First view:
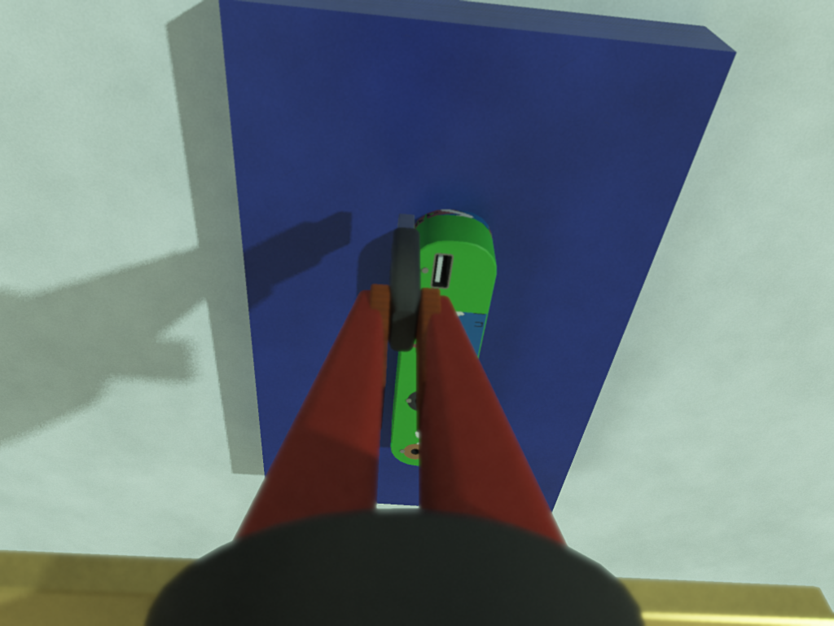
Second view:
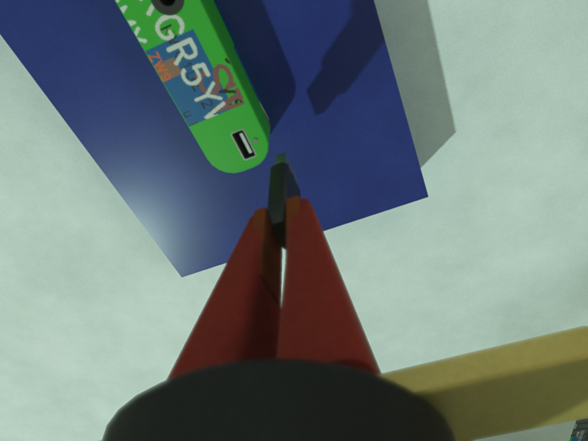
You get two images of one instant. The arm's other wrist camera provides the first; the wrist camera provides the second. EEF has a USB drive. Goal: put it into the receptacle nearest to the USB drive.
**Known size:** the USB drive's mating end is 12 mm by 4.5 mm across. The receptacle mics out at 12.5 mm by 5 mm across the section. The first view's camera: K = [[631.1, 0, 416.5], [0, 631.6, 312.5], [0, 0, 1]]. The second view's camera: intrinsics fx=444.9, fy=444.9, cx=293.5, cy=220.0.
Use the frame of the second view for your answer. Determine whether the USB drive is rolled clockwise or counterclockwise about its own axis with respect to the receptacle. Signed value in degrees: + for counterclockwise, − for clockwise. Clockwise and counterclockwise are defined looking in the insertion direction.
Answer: 0
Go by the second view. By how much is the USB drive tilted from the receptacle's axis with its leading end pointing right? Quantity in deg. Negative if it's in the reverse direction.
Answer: 0
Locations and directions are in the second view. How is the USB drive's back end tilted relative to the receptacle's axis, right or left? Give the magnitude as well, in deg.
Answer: 0°
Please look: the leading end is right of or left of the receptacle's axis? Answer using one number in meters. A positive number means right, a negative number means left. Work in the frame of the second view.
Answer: 0.0184
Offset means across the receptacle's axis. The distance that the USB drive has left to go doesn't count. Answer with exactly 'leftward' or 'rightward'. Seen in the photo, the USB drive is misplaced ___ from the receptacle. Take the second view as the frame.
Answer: rightward
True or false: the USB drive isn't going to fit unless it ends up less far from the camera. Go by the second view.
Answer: True
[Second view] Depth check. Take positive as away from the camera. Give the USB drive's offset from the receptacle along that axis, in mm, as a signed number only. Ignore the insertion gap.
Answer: +6.1
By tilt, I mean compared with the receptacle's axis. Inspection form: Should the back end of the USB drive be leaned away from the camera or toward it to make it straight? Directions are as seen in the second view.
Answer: The back end should be leaned 2° toward the camera.
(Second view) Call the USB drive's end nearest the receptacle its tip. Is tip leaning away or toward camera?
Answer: toward
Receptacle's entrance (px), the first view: (441, 271)
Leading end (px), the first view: (404, 231)
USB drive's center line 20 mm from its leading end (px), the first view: (404, 268)
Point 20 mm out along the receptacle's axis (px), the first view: (443, 311)
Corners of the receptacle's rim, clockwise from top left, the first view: (436, 254), (452, 255), (447, 287), (431, 286)
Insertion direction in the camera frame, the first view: [0.01, -0.63, 0.77]
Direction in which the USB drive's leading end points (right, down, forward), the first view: [-0.01, -0.61, 0.80]
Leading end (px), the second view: (285, 165)
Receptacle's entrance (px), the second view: (243, 144)
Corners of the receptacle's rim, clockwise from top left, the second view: (231, 134), (242, 129), (255, 155), (244, 159)
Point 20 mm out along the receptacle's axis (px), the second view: (239, 167)
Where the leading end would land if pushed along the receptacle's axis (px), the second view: (285, 163)
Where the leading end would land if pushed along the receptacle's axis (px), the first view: (405, 228)
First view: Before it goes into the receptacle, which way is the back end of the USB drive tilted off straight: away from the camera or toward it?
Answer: The back end is tilted 2° toward the camera.
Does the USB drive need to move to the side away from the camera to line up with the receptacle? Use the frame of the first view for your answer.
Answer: Yes
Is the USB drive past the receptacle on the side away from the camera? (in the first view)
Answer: No
